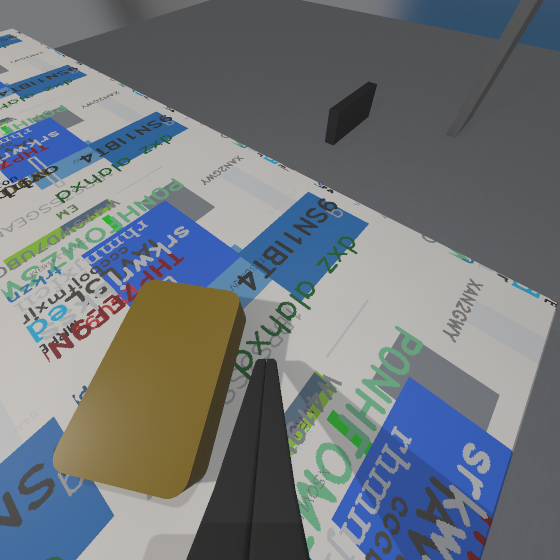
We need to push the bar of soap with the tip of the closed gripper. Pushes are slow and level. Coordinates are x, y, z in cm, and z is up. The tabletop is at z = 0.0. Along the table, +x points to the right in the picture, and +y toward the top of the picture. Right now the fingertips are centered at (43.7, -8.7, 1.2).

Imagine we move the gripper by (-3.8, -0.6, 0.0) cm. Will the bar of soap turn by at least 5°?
No
